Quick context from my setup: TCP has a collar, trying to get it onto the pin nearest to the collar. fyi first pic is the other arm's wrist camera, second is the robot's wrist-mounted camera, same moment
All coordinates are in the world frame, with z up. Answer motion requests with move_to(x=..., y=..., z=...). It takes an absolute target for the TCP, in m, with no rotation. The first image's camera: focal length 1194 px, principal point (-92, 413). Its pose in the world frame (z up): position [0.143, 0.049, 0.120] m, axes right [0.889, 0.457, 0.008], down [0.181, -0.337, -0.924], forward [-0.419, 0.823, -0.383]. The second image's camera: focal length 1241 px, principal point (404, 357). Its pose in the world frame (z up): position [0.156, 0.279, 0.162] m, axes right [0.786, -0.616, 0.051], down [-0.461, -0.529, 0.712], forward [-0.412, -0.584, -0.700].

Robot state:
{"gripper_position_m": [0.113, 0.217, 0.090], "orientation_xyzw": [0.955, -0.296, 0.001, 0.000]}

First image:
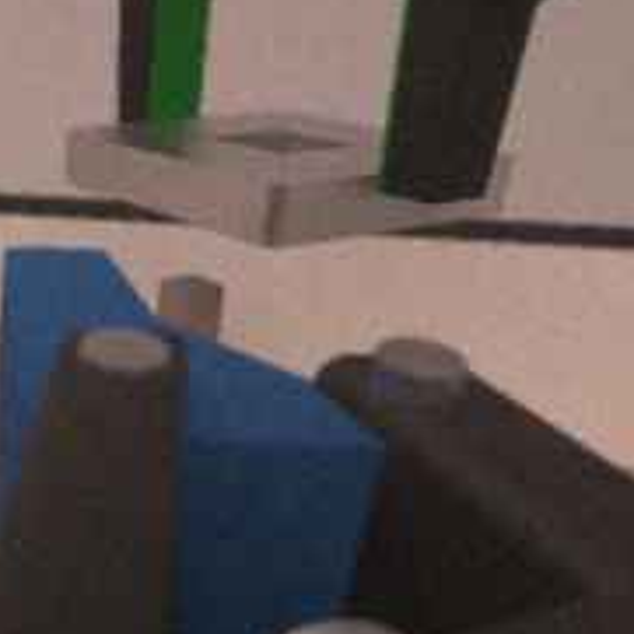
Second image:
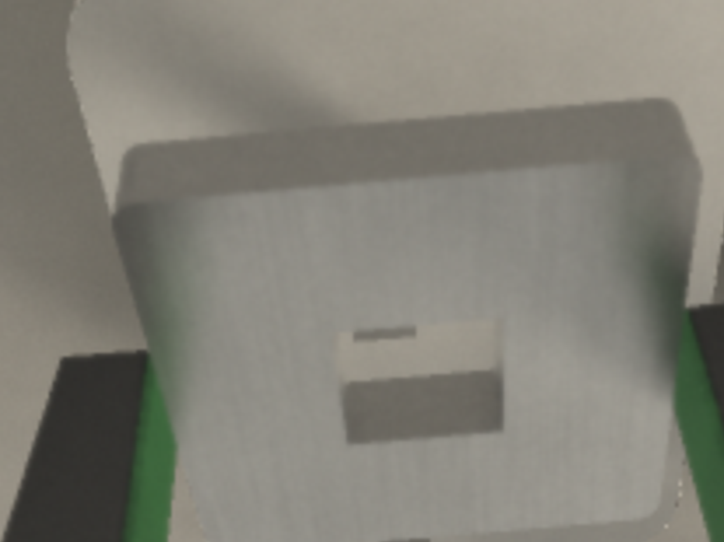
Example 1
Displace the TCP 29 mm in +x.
move_to(x=0.142, y=0.217, z=0.090)
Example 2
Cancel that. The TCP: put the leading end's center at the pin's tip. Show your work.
Now at [0.113, 0.217, 0.090]
Move by [-0.008, -0.007, -0.012]
x: 0.113 - 0.008 = 0.105
y: 0.217 - 0.007 = 0.210
z: 0.090 - 0.012 = 0.078
So: move_to(x=0.105, y=0.210, z=0.078)
